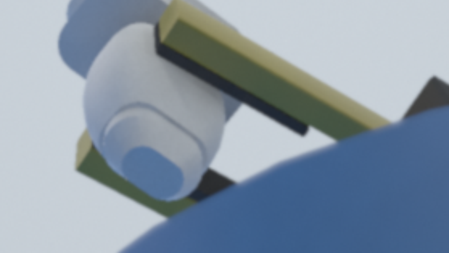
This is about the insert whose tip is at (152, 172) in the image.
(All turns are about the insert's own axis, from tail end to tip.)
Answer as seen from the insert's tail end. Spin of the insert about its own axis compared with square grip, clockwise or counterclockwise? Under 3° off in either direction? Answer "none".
counterclockwise
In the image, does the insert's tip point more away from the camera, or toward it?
toward
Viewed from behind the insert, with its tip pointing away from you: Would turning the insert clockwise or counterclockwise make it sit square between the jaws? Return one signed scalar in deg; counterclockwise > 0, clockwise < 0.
-5
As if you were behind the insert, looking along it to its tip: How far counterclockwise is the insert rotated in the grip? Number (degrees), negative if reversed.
5
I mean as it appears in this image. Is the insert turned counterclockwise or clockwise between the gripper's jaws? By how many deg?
5° clockwise
